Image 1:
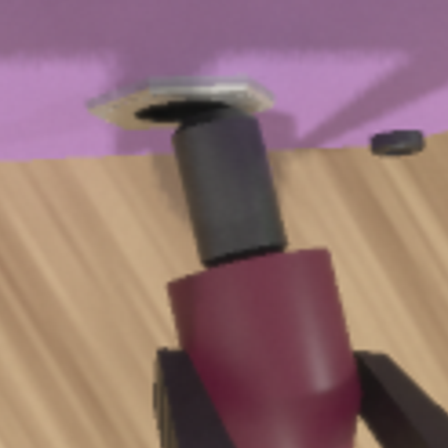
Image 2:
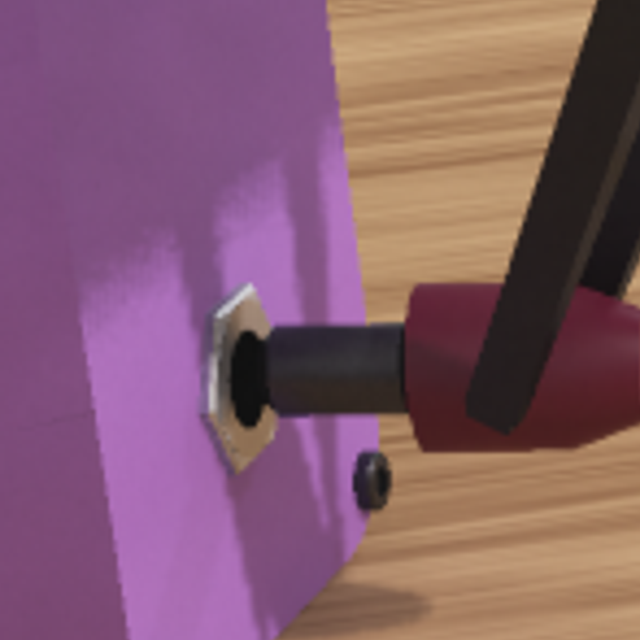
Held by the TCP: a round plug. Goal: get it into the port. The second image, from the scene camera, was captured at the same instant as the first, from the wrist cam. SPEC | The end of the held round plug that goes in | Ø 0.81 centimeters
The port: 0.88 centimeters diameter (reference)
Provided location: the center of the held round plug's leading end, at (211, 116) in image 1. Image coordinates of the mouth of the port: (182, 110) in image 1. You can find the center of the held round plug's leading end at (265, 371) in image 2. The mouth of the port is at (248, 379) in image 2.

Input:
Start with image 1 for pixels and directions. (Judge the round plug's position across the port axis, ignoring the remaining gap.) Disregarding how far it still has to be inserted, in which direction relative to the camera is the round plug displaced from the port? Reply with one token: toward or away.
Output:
away
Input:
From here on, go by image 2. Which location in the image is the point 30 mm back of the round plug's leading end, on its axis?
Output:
(603, 365)
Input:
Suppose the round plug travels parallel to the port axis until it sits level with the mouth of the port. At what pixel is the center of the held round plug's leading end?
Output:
(259, 371)
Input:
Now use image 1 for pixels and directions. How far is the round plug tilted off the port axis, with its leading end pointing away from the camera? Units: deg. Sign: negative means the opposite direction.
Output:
-2
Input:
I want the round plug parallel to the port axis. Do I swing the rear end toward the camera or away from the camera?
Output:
toward
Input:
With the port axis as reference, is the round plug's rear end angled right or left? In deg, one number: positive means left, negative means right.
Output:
-8
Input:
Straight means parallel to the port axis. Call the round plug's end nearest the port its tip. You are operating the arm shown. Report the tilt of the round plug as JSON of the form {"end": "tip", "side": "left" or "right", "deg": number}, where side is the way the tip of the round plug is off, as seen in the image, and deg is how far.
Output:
{"end": "tip", "side": "left", "deg": 8}
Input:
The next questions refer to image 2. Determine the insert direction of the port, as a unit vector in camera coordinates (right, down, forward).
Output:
[-0.99, -0.05, 0.14]
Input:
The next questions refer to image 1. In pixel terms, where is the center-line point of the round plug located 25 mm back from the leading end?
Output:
(274, 388)
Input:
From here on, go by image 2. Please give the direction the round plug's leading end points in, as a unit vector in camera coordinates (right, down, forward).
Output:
[-1.00, 0.02, 0.02]
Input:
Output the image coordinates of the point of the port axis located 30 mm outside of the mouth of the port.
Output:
(576, 389)
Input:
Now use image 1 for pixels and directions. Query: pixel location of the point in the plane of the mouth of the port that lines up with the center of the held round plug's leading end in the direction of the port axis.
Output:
(210, 110)
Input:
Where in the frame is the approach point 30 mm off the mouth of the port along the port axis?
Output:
(210, 445)
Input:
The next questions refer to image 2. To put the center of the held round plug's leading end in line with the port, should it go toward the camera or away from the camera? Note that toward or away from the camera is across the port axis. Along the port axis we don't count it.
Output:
toward
